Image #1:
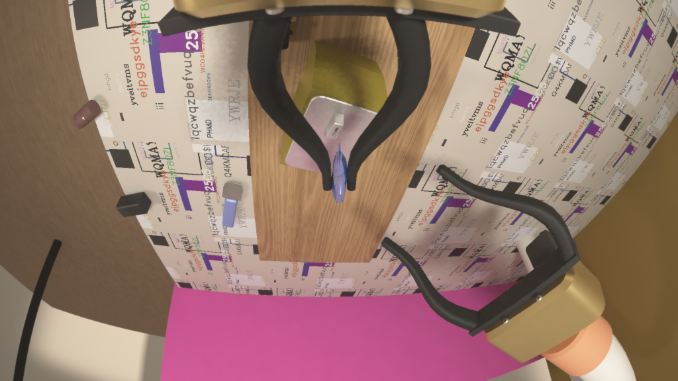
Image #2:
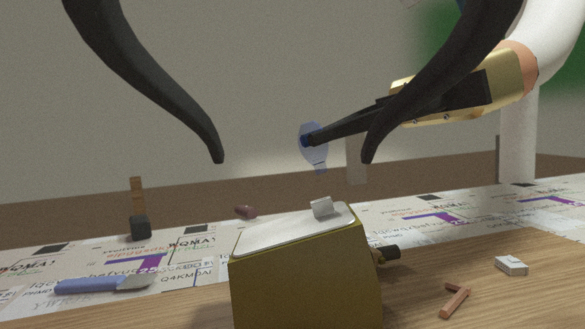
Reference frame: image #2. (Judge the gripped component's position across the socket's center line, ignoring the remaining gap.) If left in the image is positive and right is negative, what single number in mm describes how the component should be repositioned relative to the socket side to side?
+7 mm
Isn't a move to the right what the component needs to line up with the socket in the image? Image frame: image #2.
No
